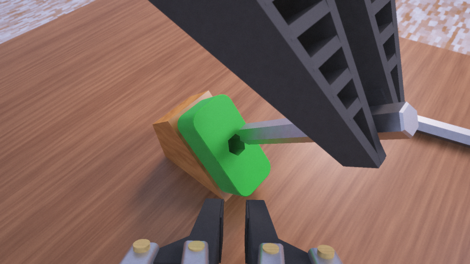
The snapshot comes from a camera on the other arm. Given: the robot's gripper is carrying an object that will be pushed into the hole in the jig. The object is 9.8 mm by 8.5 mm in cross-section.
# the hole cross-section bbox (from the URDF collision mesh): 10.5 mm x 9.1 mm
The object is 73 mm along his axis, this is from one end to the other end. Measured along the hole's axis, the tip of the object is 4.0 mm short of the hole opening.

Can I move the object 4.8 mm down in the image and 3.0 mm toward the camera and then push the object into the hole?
Yes. It's already straight, so go ahead.
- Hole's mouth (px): (236, 144)
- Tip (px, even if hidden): (246, 134)
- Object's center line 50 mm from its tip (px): (336, 126)
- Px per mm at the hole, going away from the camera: 1.8
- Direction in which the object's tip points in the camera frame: [-0.55, 0.06, 0.83]
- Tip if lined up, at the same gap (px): (241, 144)
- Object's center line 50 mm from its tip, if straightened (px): (337, 127)
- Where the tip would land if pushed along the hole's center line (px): (241, 134)
